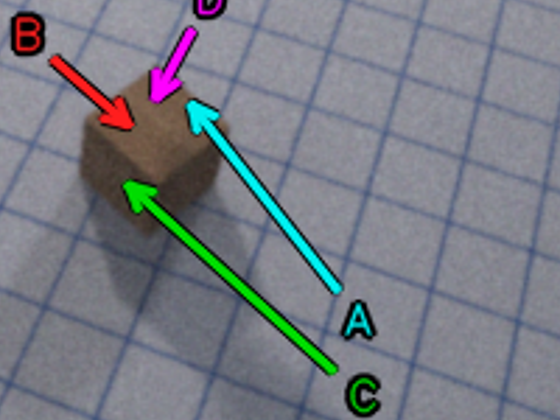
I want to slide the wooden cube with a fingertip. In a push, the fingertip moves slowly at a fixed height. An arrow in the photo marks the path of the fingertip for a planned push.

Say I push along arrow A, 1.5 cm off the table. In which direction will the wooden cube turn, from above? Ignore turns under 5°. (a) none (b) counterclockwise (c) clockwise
b
